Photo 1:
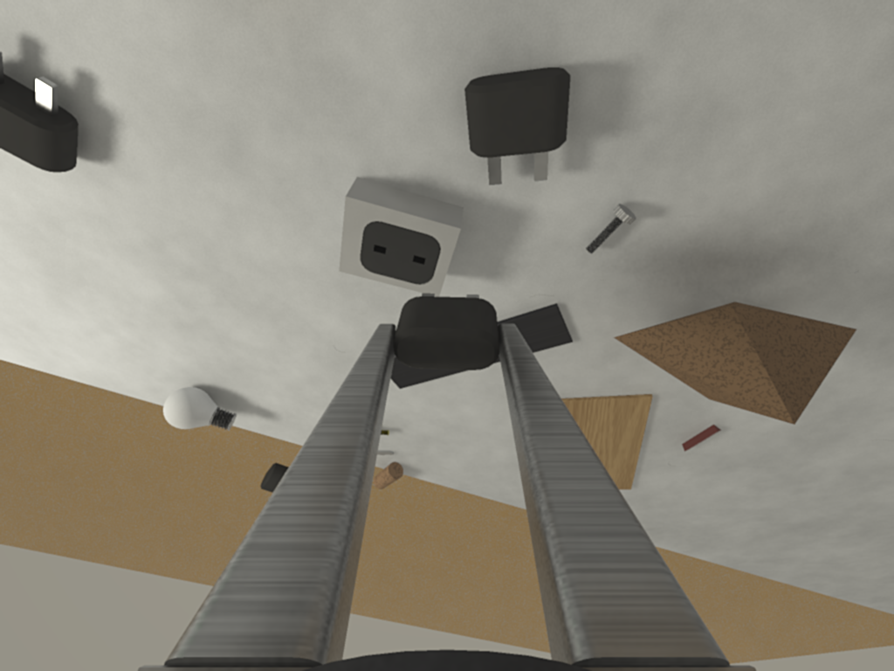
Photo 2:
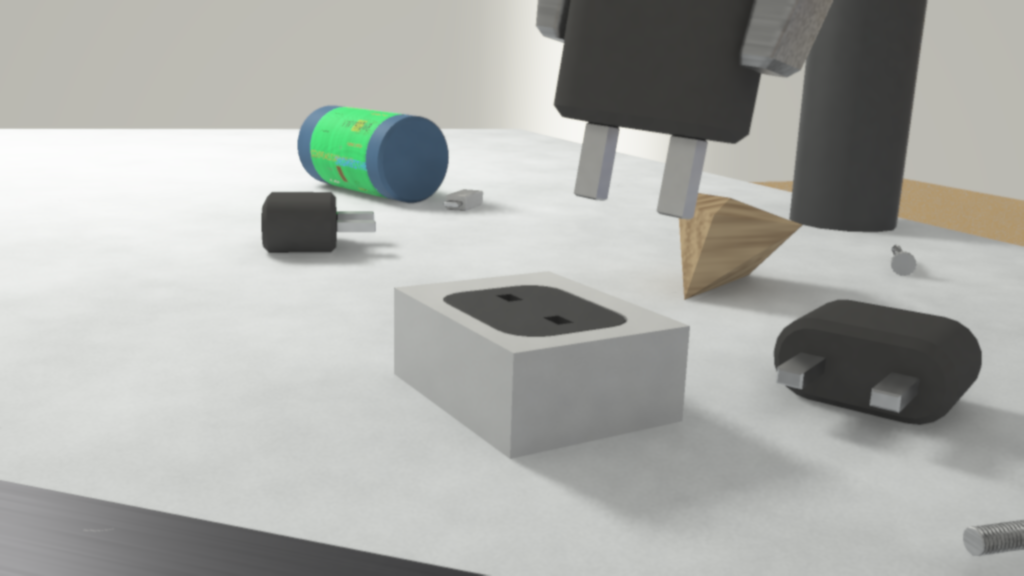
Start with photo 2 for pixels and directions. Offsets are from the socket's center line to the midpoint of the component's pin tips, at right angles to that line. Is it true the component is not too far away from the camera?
Yes
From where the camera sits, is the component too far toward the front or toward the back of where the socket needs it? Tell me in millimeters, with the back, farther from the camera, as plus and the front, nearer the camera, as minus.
-22.7 mm
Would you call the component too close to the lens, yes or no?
Yes
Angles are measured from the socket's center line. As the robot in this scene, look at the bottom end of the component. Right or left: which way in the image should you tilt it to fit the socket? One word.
right
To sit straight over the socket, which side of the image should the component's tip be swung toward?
Right
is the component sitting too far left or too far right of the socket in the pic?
too far right
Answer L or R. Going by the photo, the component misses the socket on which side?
R
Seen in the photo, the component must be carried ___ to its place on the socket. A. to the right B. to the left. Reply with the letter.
B
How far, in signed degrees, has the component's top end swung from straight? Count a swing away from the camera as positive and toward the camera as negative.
+5°
